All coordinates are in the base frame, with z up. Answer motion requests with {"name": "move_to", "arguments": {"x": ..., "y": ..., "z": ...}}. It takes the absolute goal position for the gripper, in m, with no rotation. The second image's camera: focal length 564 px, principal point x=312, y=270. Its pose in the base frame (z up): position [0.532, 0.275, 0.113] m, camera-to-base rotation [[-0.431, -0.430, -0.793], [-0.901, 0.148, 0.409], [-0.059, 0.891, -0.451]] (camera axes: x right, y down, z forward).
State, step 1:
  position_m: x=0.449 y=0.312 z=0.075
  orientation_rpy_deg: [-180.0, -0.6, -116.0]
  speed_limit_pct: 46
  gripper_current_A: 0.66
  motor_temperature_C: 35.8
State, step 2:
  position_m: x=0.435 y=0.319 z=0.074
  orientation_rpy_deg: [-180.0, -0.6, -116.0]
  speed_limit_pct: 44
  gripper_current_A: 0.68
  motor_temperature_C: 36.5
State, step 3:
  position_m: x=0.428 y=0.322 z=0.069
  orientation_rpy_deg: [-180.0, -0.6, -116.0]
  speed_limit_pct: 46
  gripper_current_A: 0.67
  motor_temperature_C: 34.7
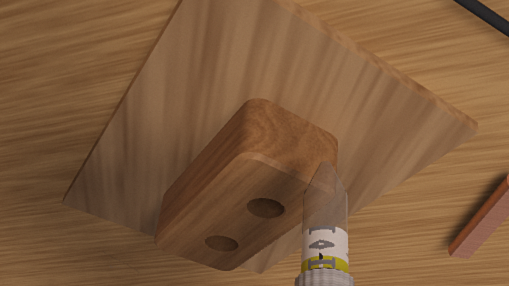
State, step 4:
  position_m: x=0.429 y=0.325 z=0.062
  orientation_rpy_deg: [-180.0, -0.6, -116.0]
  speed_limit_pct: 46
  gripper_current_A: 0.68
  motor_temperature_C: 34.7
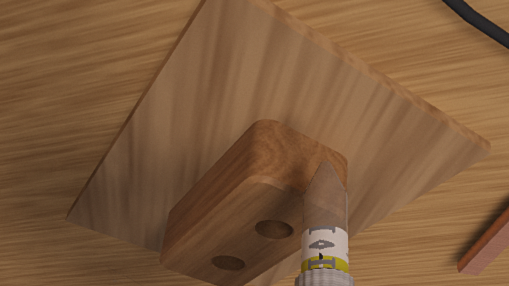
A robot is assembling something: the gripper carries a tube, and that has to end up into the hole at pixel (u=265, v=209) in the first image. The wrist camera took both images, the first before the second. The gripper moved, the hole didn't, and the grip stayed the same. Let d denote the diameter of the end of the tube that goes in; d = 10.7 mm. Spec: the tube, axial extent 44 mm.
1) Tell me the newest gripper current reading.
0.68 A

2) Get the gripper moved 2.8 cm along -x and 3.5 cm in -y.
{"name": "move_to", "arguments": {"x": 0.401, "y": 0.290, "z": 0.062}}
